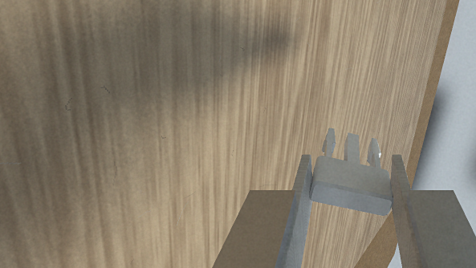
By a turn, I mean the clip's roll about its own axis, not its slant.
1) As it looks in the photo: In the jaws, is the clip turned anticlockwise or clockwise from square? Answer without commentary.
Clockwise

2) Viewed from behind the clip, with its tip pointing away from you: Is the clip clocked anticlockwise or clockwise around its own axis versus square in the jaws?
Clockwise

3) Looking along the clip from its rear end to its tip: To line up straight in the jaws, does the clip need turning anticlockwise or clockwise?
Anticlockwise
